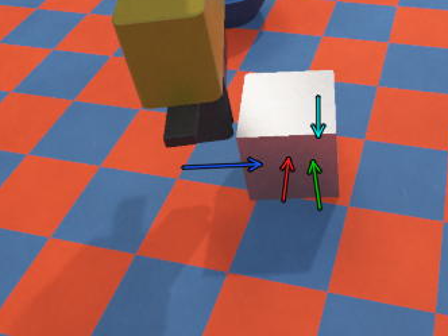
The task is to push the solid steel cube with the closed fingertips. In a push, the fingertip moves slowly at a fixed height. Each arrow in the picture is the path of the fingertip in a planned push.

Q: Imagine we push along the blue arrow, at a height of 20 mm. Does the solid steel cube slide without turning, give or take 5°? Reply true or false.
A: false
